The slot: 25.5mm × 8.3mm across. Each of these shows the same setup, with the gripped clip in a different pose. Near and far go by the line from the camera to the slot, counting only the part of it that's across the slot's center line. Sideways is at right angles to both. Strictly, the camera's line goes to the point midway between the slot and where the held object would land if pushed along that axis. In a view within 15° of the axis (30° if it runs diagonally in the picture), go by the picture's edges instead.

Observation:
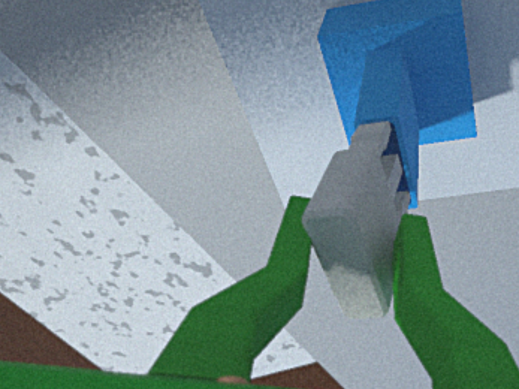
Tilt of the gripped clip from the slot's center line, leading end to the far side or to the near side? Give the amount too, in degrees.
Far side, 1°
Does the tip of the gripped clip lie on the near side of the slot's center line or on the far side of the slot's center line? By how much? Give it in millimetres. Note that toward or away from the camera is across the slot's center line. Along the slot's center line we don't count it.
Near side, 2.0 mm
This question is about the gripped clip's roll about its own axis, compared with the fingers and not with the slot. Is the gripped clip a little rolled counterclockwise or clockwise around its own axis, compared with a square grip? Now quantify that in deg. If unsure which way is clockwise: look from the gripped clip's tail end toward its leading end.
Counterclockwise, 27°
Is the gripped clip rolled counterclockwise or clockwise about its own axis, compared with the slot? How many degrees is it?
Counterclockwise, 3°
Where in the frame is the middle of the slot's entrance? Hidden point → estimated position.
[387, 167]
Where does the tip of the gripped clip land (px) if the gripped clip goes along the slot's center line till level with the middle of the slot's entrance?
[385, 160]

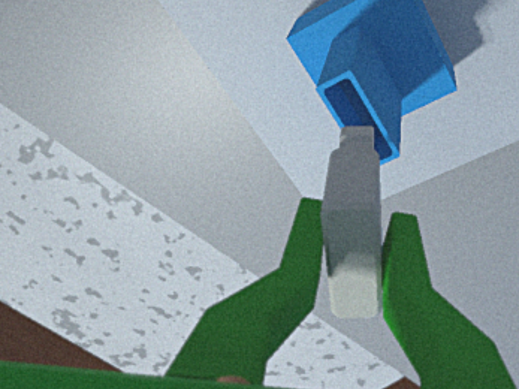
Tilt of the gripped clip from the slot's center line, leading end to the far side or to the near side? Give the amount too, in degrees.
Far side, 1°
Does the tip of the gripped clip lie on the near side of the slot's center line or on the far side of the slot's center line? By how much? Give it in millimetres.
Far side, 2.7 mm
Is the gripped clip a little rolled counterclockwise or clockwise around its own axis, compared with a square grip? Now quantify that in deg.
Counterclockwise, 13°
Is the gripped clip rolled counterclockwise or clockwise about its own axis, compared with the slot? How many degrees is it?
Clockwise, 27°
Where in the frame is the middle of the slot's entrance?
[359, 123]
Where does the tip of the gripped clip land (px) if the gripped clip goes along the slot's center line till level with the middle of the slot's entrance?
[364, 133]

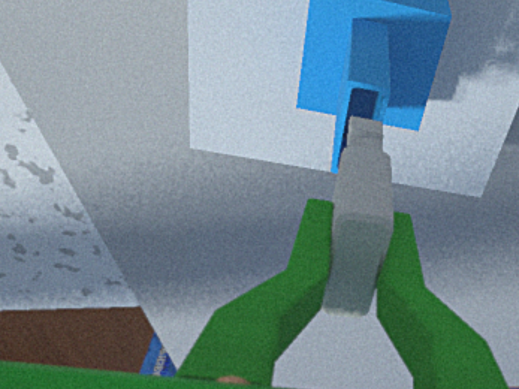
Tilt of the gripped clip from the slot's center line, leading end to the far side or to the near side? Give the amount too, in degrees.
0°
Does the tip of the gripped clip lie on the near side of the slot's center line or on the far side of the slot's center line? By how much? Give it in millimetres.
0.0 mm
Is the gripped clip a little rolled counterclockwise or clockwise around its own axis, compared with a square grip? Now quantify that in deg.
0°
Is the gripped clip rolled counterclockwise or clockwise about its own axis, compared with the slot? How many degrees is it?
0°
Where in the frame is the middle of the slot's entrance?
[359, 132]
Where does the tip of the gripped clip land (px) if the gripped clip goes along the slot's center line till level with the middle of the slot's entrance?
[359, 132]

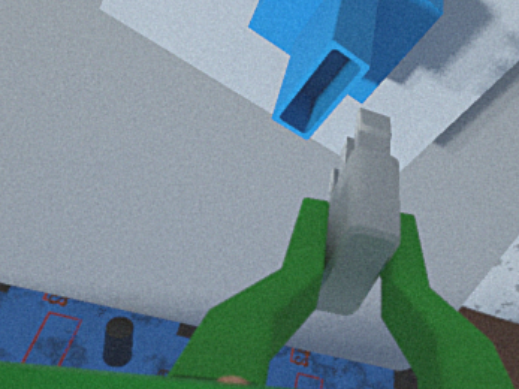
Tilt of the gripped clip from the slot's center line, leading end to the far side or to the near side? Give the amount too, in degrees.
Near side, 1°
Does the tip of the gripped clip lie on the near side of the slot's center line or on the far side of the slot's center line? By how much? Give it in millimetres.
Far side, 6.0 mm
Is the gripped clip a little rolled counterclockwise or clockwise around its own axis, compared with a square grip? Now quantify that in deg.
Clockwise, 9°
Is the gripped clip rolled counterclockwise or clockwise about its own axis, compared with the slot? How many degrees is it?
Counterclockwise, 16°
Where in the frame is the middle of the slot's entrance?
[318, 93]
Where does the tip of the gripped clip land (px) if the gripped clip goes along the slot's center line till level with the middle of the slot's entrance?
[362, 123]

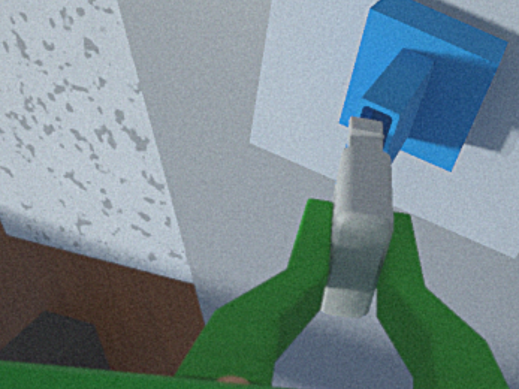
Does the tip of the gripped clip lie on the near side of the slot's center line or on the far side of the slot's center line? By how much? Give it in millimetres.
Near side, 3.5 mm
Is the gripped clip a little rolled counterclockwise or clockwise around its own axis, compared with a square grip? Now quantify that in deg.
0°
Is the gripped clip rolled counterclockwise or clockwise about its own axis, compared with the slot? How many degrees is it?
Counterclockwise, 4°
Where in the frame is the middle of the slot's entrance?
[365, 152]
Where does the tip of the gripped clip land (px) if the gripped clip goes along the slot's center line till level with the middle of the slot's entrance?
[369, 141]

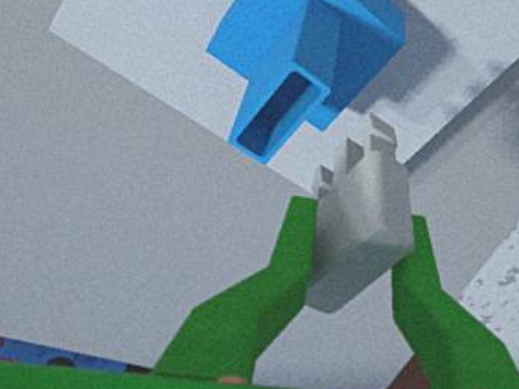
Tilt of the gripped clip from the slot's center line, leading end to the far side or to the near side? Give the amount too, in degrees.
Near side, 3°
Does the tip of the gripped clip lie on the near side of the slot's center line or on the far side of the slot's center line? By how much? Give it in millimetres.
Far side, 3.5 mm
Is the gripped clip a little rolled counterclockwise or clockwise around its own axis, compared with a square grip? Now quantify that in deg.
Clockwise, 27°
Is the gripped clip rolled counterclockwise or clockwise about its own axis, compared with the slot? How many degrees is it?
Counterclockwise, 1°
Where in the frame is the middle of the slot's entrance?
[277, 116]
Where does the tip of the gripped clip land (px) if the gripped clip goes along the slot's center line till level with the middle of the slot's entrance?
[353, 144]

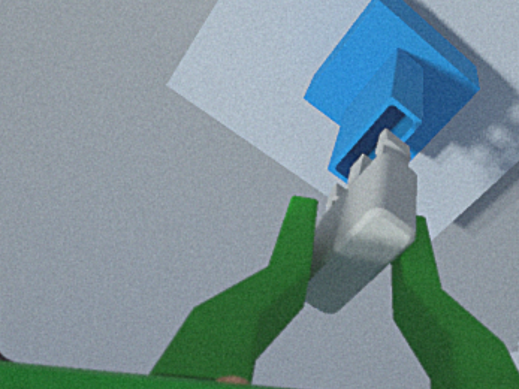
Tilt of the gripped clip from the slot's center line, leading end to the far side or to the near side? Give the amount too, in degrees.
0°
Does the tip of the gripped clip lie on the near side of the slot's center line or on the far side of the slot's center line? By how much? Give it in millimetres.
Near side, 0.2 mm
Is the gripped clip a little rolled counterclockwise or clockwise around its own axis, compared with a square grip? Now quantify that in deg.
Clockwise, 27°
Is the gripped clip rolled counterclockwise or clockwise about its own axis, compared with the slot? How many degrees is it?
0°
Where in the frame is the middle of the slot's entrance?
[373, 146]
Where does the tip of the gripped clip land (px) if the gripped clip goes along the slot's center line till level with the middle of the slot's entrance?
[373, 145]

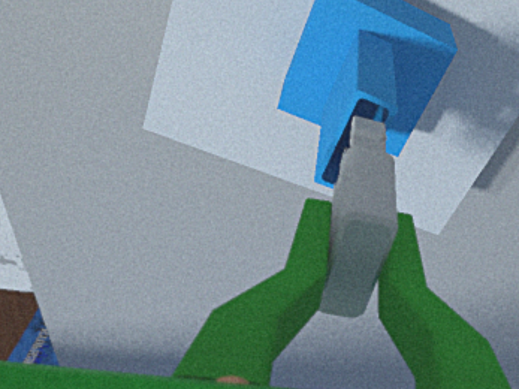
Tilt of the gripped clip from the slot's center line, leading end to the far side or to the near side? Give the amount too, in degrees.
Near side, 3°
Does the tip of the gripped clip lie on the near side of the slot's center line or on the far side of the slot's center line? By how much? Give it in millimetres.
Far side, 2.0 mm
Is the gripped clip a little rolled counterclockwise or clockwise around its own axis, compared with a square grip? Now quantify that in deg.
Clockwise, 4°
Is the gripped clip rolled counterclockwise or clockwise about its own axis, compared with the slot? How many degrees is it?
Counterclockwise, 9°
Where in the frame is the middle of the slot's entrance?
[354, 146]
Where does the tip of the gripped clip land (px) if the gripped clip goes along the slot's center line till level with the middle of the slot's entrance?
[358, 153]
